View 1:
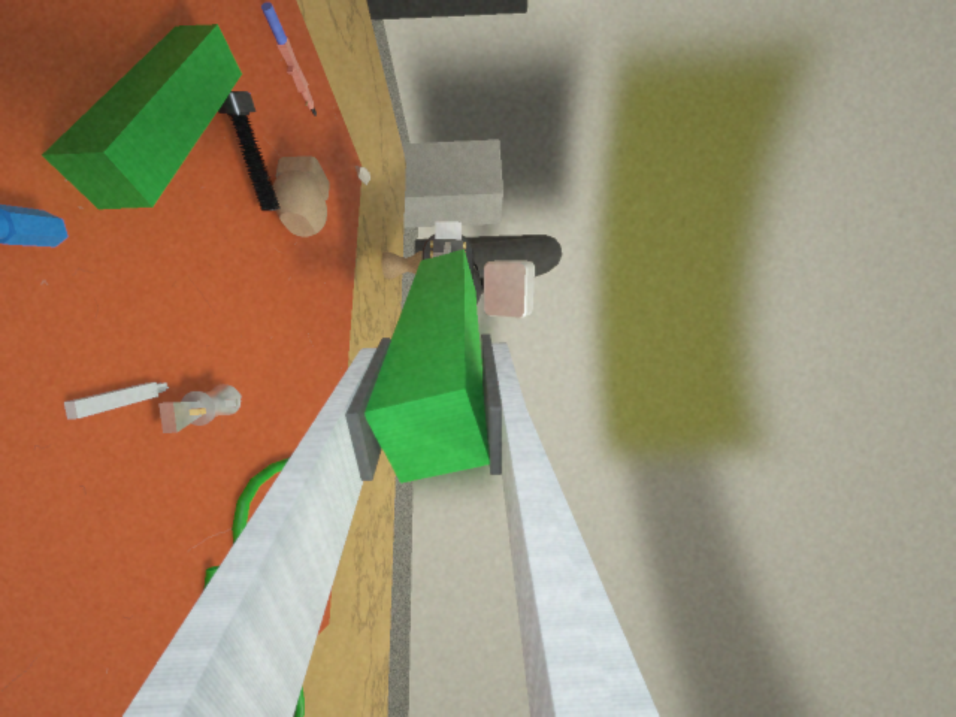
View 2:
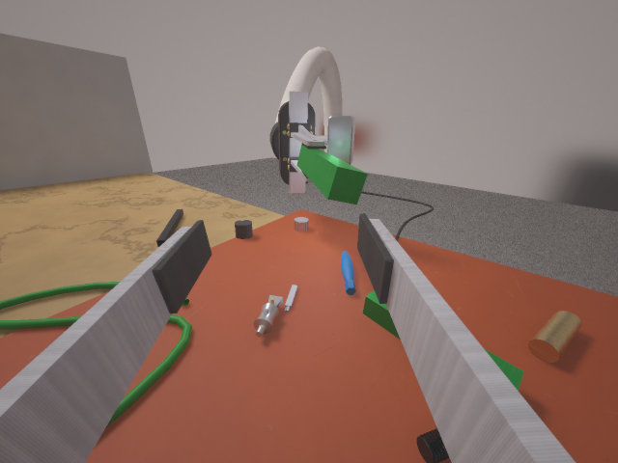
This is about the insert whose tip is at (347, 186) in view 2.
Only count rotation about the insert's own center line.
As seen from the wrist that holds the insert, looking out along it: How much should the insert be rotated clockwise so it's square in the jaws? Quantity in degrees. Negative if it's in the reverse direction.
+13
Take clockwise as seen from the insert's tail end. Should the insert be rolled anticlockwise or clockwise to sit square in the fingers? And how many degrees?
13° clockwise
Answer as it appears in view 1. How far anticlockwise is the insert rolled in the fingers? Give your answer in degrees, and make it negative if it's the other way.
+13
